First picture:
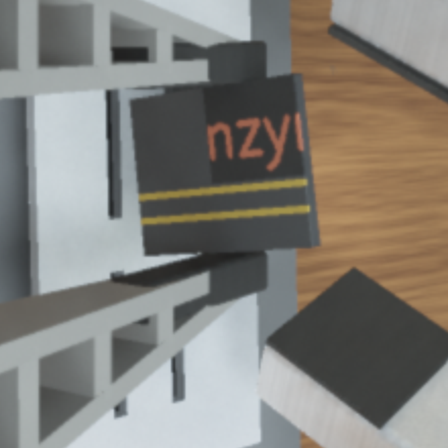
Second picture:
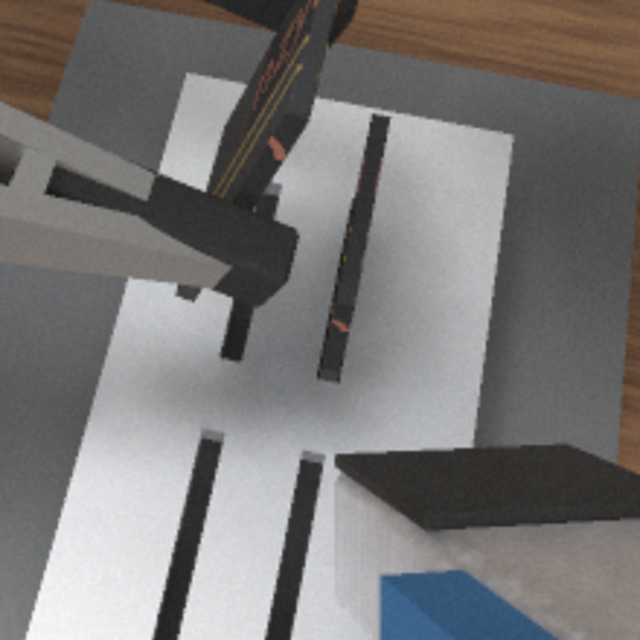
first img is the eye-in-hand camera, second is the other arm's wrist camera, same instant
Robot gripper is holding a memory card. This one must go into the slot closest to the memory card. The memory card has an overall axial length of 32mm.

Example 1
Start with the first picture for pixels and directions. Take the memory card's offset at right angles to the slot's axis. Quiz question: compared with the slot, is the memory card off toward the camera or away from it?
Toward it
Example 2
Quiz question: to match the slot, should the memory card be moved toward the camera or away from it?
Away from it
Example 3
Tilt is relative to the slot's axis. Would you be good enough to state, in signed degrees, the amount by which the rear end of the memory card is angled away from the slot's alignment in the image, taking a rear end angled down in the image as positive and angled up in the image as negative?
-11.8°
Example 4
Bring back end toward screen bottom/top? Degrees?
Toward screen bottom, 11.8°
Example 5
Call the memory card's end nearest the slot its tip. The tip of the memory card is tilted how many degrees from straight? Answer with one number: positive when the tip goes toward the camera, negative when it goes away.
+14.0°
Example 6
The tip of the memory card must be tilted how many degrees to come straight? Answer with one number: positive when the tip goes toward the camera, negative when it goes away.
-14.0°
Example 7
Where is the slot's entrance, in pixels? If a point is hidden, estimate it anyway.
(113, 145)
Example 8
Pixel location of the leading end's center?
(140, 177)
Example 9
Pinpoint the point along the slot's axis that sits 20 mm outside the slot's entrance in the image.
(177, 155)
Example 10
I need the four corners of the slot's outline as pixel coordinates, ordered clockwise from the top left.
(104, 72), (118, 71), (122, 218), (108, 220)
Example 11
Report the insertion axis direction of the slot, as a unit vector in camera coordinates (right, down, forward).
[-0.63, 0.00, 0.78]
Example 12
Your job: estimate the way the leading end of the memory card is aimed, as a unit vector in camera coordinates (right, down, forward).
[-0.81, 0.15, 0.56]
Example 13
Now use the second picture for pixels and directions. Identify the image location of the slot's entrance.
(251, 268)
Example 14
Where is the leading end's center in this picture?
(209, 211)
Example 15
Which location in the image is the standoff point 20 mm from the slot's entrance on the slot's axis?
(259, 180)
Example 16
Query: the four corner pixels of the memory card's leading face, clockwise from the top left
(223, 127), (241, 133), (193, 303), (174, 296)
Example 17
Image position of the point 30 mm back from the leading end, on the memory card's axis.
(314, 33)
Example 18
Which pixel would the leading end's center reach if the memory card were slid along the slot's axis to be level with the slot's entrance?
(207, 282)
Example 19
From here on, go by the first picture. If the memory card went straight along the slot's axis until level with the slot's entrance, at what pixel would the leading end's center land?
(88, 167)
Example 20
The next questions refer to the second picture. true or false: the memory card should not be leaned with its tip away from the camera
false
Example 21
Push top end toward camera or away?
toward
